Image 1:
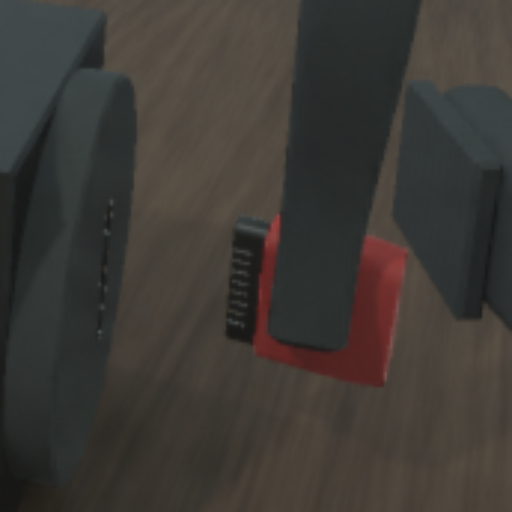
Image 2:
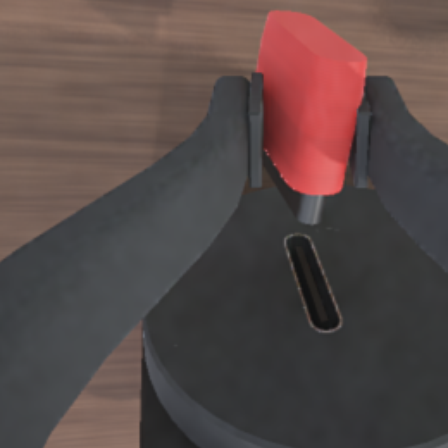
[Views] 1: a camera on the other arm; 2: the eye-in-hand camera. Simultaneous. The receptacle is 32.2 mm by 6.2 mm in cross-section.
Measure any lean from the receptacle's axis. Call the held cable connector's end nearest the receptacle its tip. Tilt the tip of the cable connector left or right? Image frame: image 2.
Right

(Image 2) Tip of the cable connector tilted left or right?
Left

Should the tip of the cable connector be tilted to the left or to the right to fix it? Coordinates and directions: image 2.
The tip should be tilted to the right.

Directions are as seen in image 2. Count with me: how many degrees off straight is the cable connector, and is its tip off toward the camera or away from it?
2 degrees, toward the camera.

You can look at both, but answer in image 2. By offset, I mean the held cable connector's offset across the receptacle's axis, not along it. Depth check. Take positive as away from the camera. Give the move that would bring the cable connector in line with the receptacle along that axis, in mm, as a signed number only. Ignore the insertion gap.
+1.9

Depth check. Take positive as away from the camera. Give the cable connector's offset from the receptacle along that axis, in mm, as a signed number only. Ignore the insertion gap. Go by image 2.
-1.9

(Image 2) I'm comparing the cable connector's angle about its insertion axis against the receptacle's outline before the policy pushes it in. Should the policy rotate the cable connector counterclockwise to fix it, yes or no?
No.

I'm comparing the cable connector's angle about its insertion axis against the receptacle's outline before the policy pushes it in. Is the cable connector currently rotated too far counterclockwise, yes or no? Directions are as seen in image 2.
Yes.

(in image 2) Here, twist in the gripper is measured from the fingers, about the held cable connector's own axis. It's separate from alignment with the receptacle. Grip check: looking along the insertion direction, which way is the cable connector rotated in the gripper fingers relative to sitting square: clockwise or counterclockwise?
Counterclockwise

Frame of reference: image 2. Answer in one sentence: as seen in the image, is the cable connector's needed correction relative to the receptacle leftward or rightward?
Its needed correction is rightward.

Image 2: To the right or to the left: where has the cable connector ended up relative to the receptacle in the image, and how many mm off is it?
To the left, 6.0 mm

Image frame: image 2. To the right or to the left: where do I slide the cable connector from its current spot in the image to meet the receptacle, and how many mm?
To the right, 6.0 mm
